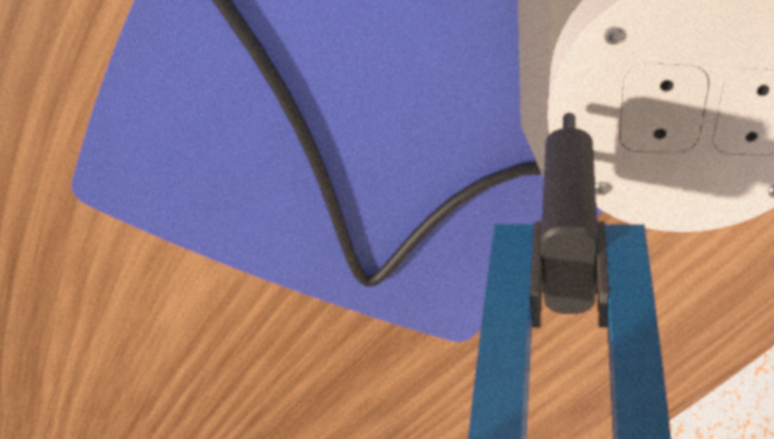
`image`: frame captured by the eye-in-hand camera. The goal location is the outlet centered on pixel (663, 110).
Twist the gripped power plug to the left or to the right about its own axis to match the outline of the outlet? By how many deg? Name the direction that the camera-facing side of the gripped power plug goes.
1° right
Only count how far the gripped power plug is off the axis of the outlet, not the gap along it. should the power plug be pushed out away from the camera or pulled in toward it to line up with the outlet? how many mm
pulled in toward the camera, 2.9 mm
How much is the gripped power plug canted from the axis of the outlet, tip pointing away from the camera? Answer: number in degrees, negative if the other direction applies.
-2
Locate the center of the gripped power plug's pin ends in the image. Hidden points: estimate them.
(569, 140)
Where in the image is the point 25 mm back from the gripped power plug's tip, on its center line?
(569, 193)
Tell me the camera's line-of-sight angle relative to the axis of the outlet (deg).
34
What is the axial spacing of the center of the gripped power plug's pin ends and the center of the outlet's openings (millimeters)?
7.1
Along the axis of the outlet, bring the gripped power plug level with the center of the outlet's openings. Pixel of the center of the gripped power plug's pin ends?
(569, 128)
